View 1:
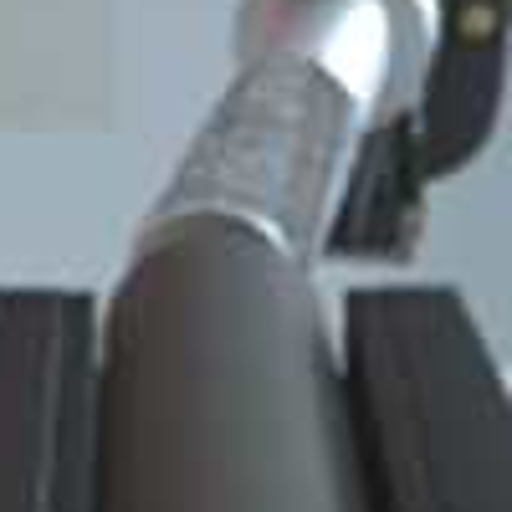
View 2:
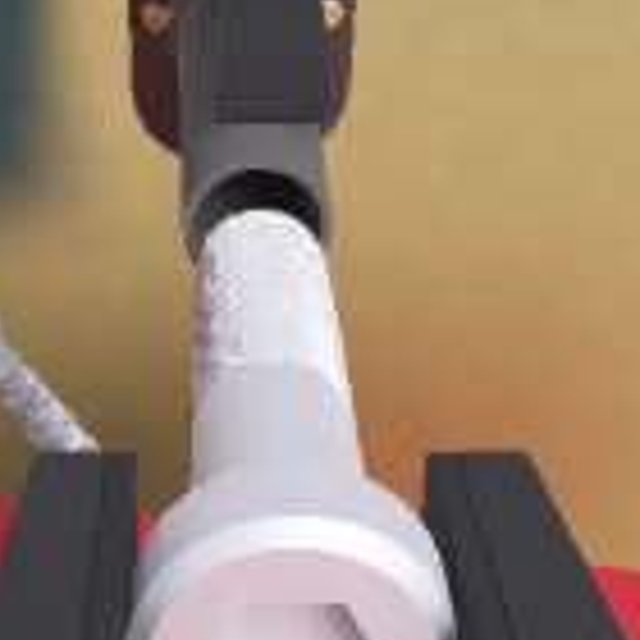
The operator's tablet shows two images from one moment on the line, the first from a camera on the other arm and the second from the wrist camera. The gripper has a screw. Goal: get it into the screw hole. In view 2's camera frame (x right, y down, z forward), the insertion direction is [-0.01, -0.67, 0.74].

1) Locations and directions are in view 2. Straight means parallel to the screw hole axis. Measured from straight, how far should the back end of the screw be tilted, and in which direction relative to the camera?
13°, away from the camera
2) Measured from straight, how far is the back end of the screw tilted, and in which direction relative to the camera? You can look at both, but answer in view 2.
13°, toward the camera
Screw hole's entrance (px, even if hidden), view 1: (214, 339)
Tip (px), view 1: (209, 289)
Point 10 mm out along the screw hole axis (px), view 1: (210, 290)
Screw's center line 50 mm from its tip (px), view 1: (293, 117)
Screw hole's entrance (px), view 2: (257, 228)
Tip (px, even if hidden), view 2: (260, 272)
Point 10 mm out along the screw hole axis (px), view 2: (260, 270)
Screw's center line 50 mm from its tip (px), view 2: (273, 442)
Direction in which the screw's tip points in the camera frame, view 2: [0.02, -0.50, 0.87]
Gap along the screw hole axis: 10 mm
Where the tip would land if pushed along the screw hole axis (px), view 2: (257, 229)
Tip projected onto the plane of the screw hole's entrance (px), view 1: (213, 340)
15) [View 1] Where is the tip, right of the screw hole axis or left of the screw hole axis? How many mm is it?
0 mm
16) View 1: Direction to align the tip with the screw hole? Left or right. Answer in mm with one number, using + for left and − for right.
0
